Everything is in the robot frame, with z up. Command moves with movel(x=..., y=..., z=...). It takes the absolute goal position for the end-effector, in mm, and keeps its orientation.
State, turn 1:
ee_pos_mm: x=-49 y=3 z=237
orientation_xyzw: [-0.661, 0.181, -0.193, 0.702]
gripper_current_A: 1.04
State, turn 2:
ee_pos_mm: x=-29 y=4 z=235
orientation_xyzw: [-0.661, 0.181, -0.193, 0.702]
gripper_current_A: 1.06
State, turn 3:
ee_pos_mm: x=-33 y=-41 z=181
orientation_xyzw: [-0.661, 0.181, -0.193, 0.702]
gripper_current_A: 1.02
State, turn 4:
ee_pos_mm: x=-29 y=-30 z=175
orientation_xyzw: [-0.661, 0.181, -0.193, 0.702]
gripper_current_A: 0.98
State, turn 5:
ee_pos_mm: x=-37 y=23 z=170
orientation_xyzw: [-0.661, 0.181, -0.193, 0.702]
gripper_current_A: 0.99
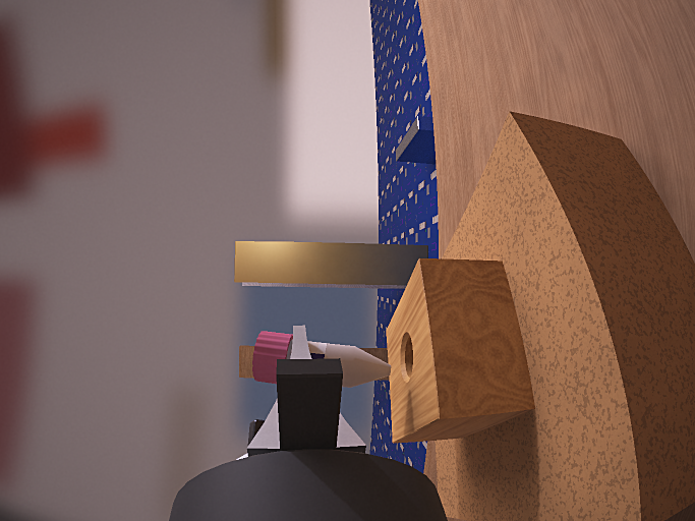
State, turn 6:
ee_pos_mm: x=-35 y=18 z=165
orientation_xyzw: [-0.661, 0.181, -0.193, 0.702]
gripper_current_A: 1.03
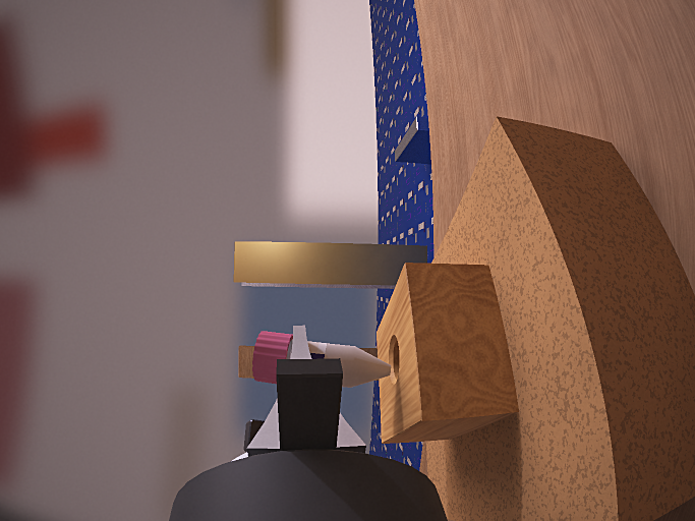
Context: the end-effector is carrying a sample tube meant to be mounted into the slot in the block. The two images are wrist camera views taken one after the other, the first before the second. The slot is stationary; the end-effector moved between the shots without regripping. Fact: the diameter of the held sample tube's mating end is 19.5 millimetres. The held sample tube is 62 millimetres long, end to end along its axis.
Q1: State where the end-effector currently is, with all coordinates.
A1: x=-35 y=18 z=165

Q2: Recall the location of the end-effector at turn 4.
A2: x=-29 y=-30 z=175

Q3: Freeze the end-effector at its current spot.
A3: movel(x=-35, y=18, z=165)
